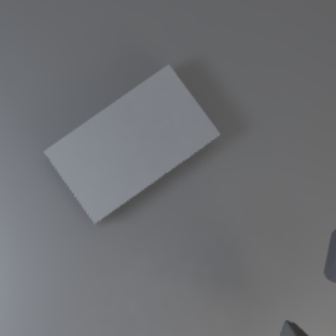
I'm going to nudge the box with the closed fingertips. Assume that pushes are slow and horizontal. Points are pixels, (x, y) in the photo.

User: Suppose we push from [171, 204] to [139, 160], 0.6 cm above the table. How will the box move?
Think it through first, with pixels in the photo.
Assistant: In the photo, it goes mostly up.
The center of mass is at [131, 145].
The push's line passes through the center of mass.
Pushing up, through the center of mass, slides it with almost no turn.
Answer: It slides along with almost no turn.
